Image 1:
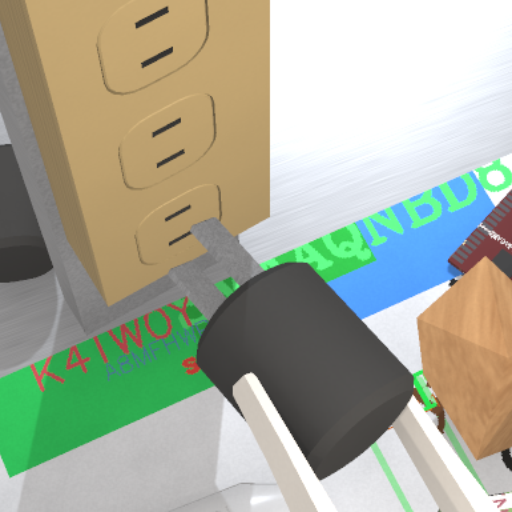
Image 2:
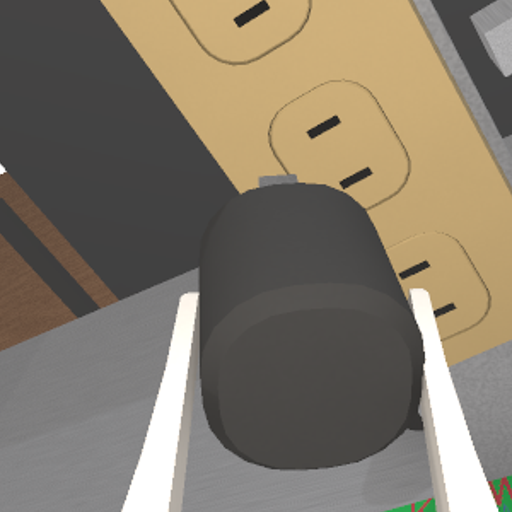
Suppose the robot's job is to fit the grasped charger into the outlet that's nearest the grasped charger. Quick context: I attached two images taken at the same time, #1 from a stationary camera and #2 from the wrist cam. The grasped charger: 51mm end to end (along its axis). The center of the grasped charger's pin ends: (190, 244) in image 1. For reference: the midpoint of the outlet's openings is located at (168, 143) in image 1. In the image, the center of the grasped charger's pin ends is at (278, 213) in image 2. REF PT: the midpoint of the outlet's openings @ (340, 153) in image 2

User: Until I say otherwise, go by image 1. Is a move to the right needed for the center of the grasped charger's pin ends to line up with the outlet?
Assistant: yes
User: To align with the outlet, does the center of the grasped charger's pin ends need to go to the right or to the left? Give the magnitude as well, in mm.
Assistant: 8 mm right
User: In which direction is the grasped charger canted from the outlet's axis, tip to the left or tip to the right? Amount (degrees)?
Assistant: 8.0° left
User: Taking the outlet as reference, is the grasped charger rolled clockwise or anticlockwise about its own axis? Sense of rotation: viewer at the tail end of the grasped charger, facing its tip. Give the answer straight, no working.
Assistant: clockwise
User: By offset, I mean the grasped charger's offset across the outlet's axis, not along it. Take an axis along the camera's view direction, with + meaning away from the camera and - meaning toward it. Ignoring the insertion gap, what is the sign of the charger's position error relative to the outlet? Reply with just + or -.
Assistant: -
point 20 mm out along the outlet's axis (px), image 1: (218, 216)
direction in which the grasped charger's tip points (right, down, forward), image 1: [-0.62, -0.70, 0.35]
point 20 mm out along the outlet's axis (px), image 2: (343, 201)
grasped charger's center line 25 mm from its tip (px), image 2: (293, 285)
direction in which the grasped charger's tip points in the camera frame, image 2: [-0.08, -0.48, 0.87]
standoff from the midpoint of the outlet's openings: 25 mm
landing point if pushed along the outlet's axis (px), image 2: (282, 149)
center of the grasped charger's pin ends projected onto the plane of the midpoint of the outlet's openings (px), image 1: (126, 148)
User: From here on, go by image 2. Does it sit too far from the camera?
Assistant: No.
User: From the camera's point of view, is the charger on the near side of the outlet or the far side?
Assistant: The near side.
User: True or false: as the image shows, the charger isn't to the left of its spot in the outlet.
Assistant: False
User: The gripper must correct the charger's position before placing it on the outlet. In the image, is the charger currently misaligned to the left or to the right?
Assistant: To the left
